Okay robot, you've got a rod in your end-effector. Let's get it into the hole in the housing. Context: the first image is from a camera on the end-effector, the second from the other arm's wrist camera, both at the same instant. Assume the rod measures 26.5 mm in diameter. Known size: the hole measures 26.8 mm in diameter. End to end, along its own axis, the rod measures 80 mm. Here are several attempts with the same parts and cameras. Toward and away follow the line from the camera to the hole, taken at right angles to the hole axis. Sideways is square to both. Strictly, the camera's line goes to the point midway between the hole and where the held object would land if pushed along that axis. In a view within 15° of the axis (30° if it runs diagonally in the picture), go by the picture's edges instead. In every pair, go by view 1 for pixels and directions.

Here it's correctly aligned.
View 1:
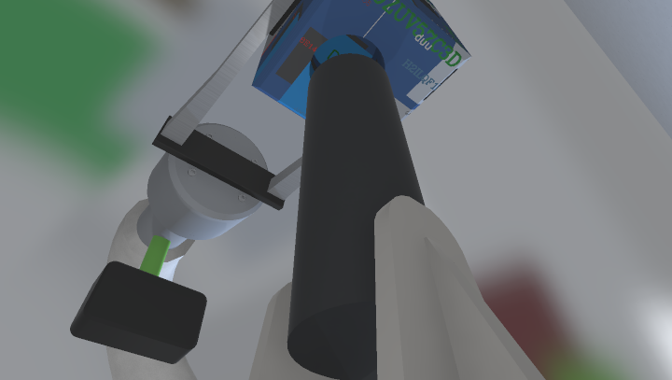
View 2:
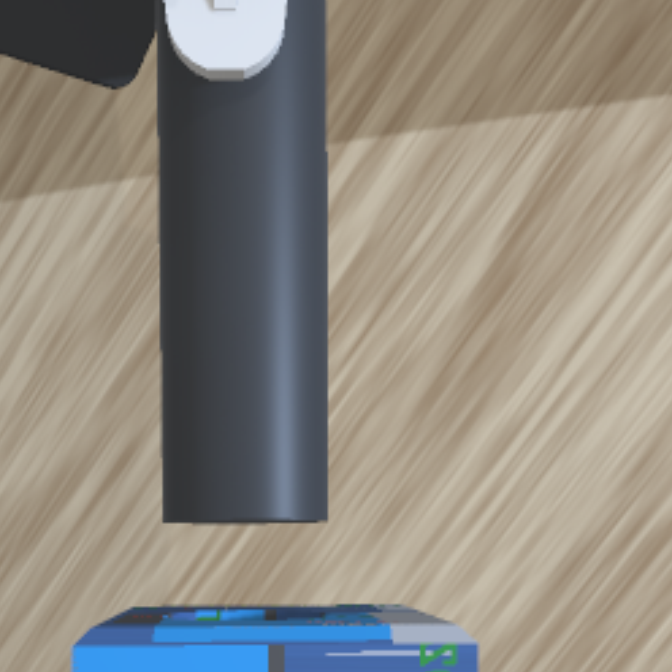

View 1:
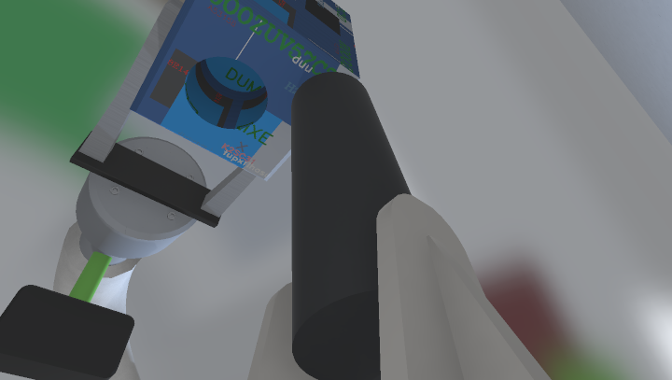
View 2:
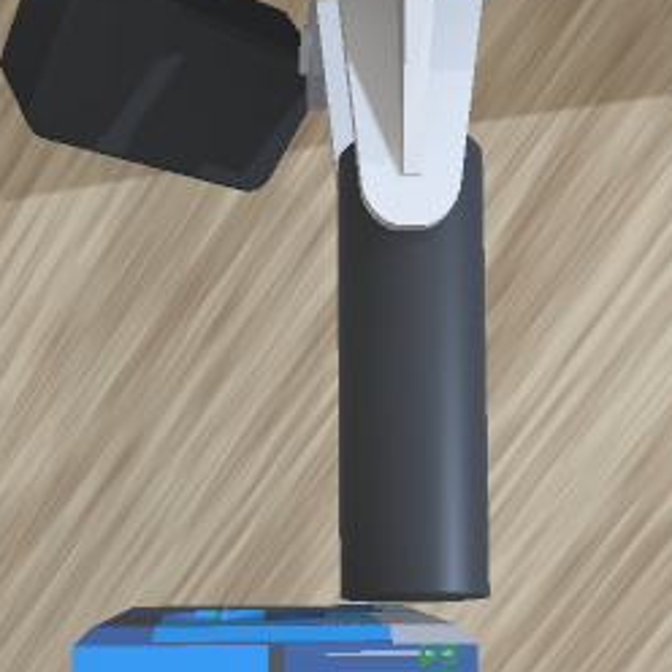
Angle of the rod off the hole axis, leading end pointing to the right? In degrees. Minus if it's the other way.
-3.1
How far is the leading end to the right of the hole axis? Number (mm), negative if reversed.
+34
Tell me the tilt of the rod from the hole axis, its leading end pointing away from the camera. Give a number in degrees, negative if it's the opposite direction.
+6.1
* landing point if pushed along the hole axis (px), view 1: (331, 107)

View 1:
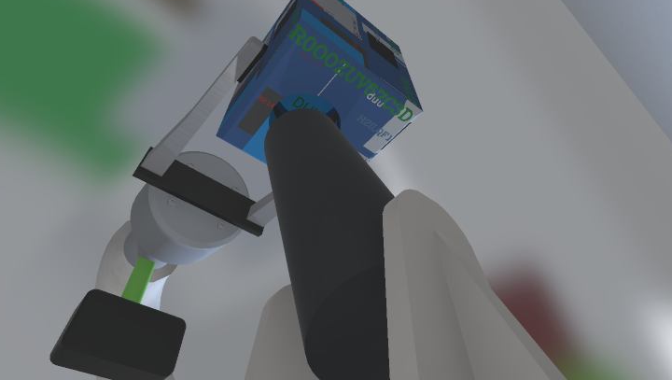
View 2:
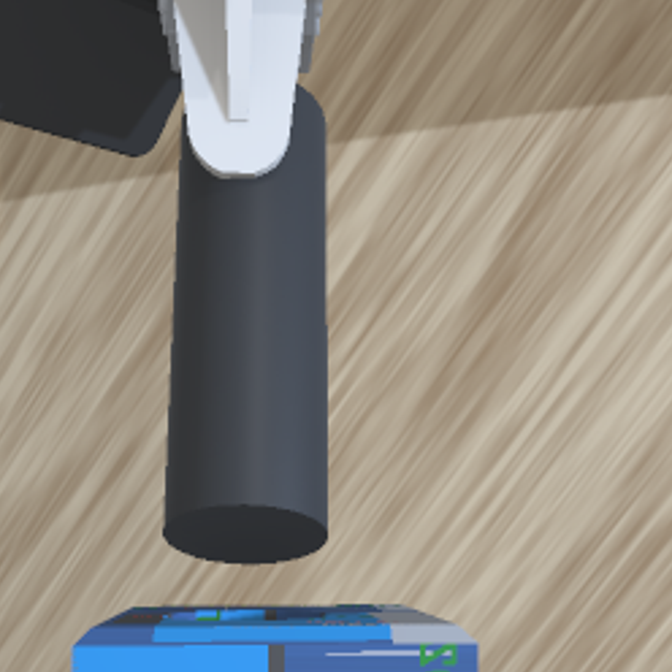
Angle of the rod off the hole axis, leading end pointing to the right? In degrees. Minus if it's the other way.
-11.6
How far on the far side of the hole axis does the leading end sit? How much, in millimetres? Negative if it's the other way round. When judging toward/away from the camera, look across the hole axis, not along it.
0
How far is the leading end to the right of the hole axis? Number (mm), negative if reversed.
0
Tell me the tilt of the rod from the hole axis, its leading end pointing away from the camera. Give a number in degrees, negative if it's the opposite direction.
+17.0
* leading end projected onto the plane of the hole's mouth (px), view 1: (304, 125)

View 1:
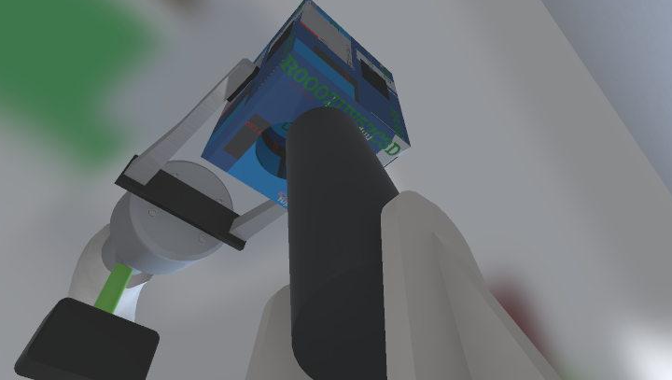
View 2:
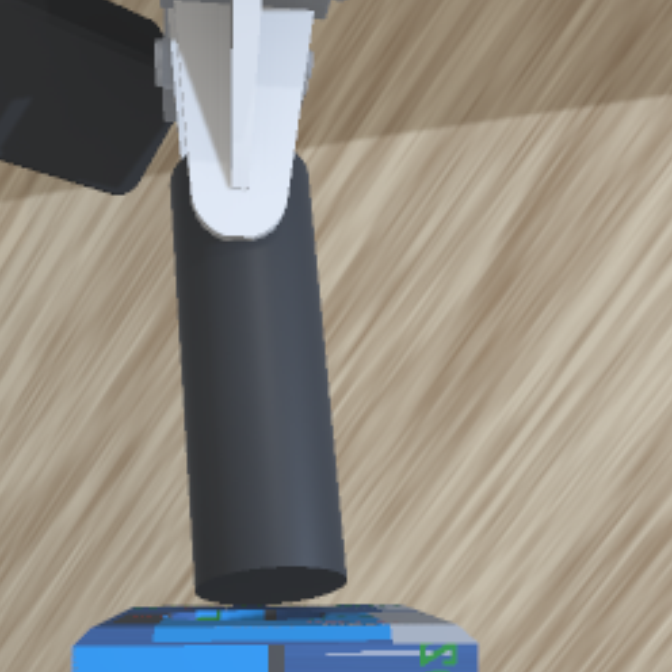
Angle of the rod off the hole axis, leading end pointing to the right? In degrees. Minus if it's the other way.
-6.1
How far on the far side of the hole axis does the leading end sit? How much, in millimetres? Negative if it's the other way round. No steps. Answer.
-9
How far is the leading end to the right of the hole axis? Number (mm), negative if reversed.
+11
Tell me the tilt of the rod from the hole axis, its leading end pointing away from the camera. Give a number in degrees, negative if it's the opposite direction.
+15.6
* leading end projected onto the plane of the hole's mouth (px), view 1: (324, 137)

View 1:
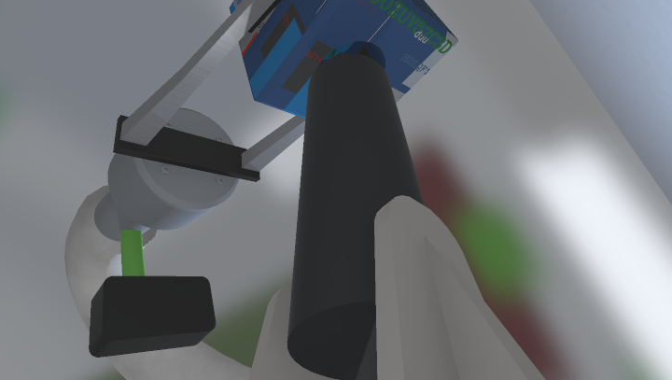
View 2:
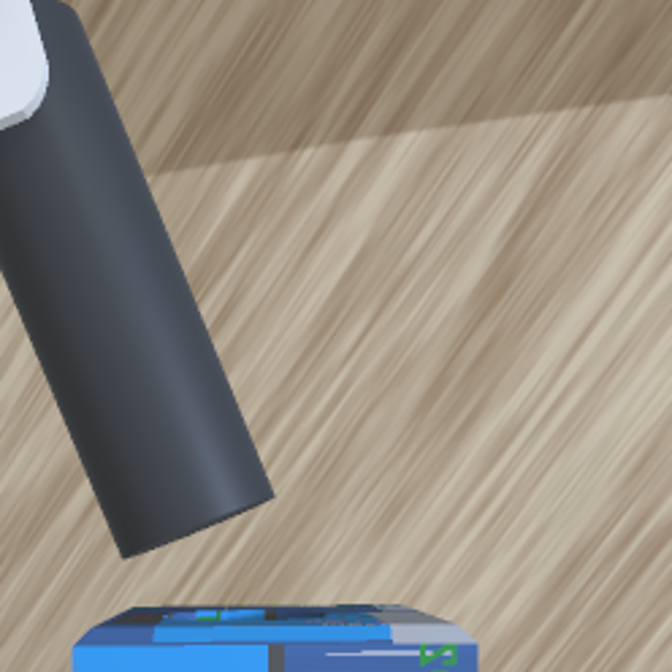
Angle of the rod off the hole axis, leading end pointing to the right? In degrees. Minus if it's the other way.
+9.7
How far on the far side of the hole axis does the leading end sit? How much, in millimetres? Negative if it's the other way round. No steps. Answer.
-7
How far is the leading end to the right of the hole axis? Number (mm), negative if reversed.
-3
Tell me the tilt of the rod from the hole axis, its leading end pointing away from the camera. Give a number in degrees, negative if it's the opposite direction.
+19.8
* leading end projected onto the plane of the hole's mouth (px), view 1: (335, 65)
